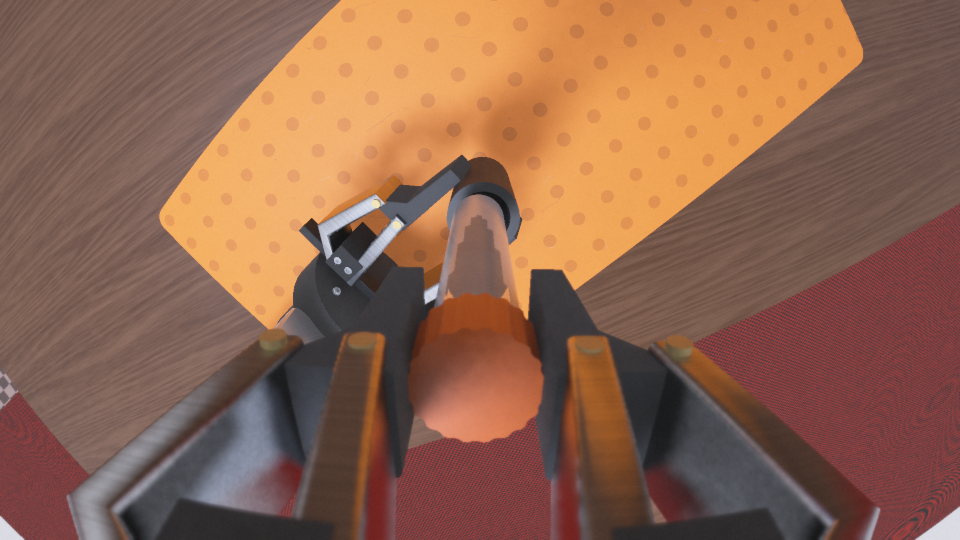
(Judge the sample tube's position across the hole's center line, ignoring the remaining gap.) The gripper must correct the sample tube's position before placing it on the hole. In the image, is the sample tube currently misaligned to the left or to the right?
To the left

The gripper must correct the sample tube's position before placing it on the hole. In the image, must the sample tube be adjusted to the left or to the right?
To the right

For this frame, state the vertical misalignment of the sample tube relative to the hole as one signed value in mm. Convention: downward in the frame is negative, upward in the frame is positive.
+2.1 mm

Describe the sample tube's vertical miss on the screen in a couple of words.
Too far up
